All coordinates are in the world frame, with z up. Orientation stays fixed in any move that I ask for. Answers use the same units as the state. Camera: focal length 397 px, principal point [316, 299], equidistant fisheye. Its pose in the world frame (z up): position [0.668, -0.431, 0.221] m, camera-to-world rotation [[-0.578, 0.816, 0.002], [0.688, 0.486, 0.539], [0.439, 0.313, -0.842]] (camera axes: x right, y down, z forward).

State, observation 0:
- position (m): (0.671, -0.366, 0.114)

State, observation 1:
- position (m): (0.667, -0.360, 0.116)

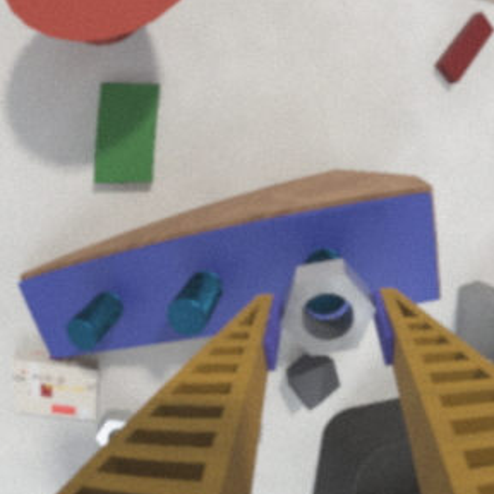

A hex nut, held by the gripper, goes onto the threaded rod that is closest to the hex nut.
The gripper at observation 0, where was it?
(0.671, -0.366, 0.114)

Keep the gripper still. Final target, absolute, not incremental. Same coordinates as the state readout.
(0.667, -0.360, 0.116)
